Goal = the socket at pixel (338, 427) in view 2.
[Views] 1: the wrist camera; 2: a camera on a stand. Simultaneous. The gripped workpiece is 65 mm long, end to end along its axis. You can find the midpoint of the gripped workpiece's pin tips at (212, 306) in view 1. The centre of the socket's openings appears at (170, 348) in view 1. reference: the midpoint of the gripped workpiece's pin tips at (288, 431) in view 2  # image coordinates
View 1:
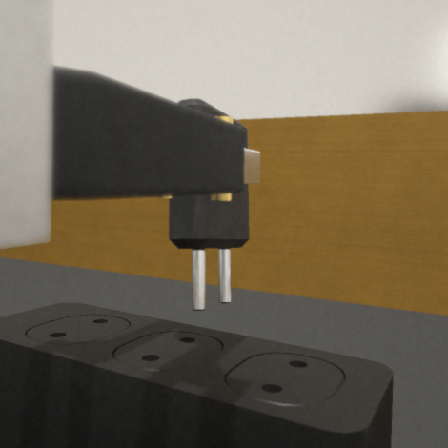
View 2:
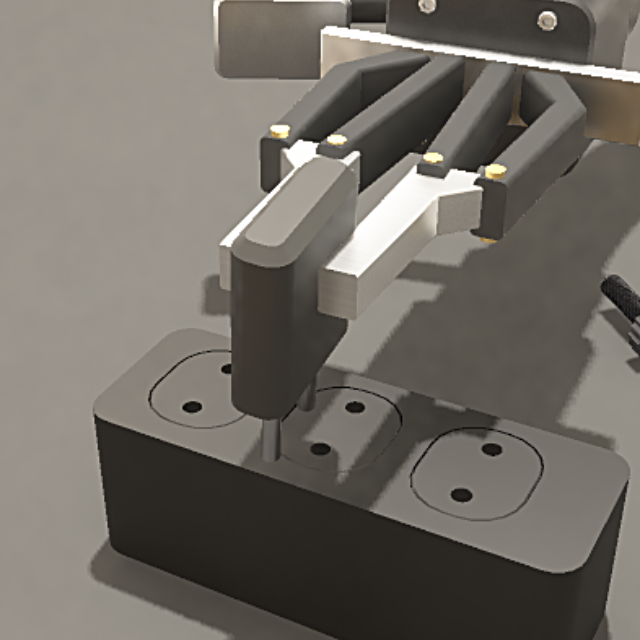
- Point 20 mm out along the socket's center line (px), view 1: (172, 281)
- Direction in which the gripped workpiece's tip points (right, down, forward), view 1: [0.01, 0.99, -0.11]
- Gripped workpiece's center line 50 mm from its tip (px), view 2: (295, 258)
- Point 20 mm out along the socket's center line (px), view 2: (339, 361)
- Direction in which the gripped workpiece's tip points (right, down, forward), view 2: [-0.02, 0.75, 0.66]
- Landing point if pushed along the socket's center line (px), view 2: (289, 463)
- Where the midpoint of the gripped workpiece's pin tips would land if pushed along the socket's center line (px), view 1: (211, 335)

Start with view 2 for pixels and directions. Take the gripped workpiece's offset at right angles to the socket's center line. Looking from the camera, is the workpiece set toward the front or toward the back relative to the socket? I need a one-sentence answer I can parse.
It is set toward the front.

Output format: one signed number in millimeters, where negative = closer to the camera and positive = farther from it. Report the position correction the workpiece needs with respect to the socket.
13.9

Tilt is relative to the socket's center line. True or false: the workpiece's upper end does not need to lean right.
true

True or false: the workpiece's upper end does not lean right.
false

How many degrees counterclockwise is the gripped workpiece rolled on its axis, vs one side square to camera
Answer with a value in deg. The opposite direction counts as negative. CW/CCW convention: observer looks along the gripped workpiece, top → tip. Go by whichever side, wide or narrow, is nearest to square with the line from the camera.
-24

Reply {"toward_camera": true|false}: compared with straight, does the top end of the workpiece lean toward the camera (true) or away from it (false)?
{"toward_camera": true}

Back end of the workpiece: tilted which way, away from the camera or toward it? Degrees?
Toward the camera, 6°

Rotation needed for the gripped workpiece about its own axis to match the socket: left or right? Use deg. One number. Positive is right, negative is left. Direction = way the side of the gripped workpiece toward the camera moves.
-3

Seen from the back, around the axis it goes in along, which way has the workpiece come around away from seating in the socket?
Counterclockwise

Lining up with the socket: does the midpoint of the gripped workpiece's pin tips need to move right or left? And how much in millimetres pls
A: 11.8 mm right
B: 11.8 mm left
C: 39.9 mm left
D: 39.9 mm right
A
